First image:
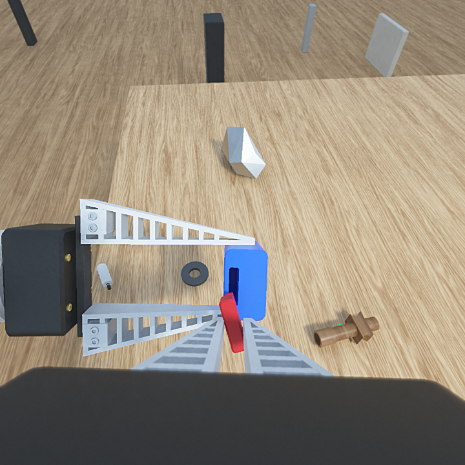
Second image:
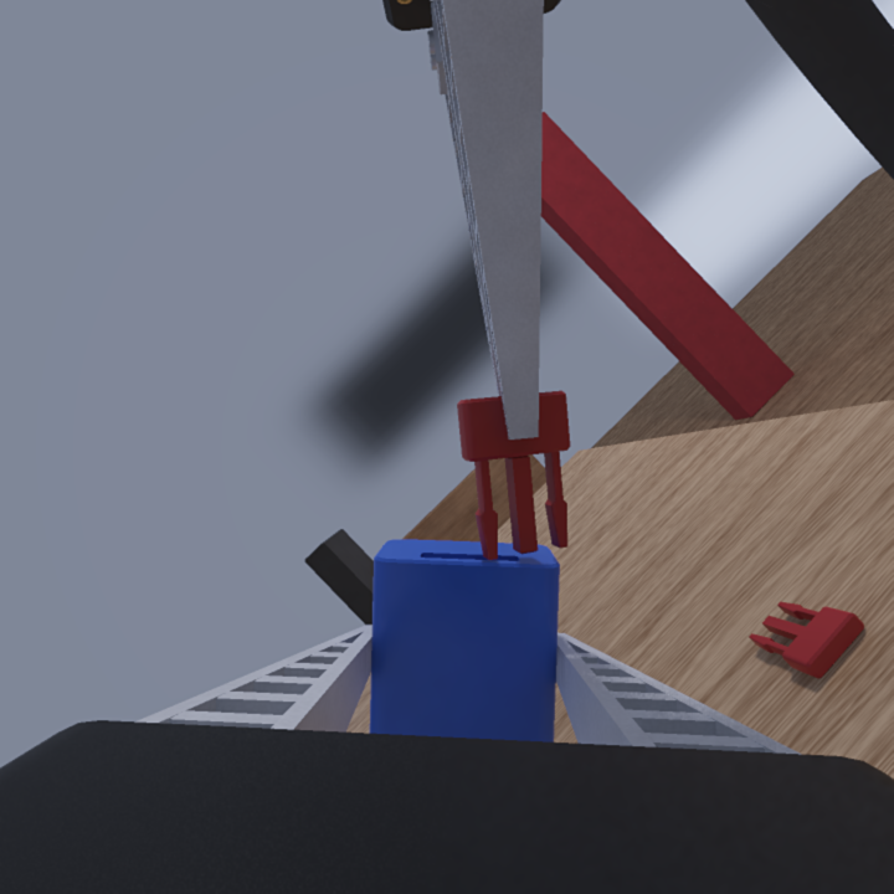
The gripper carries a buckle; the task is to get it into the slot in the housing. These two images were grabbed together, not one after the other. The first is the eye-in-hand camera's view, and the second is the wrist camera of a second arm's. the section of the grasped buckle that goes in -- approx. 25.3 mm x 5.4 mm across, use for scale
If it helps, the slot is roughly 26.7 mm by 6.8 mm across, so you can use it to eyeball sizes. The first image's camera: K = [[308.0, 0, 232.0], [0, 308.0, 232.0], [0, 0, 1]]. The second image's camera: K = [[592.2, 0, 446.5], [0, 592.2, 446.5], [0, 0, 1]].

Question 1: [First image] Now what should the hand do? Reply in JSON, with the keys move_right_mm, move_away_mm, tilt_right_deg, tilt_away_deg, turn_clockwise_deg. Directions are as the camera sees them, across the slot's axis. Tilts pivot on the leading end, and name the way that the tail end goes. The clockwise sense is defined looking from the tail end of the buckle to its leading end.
{"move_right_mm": 1.3, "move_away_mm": -15.0, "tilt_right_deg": 1, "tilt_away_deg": 7, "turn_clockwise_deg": 18}

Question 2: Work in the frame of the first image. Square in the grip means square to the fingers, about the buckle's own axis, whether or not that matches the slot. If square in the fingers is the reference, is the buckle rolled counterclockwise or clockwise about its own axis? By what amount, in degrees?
counterclockwise, 18 deg
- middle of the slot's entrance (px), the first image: (233, 286)
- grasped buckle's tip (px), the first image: (233, 309)
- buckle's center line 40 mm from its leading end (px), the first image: (232, 325)
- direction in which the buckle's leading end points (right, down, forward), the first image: [0.01, 0.03, 1.00]
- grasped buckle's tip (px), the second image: (525, 551)
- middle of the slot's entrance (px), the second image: (469, 556)
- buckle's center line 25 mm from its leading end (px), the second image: (517, 459)
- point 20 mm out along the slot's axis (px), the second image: (472, 483)
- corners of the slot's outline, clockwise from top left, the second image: (421, 552), (518, 555), (520, 561), (419, 557)
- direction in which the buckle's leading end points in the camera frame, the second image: [0.10, 0.99, 0.06]
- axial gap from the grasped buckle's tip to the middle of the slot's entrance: 2.0 mm
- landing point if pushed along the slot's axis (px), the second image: (525, 558)
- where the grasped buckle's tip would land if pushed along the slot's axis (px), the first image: (233, 308)

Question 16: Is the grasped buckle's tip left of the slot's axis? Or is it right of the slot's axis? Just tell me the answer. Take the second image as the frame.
right
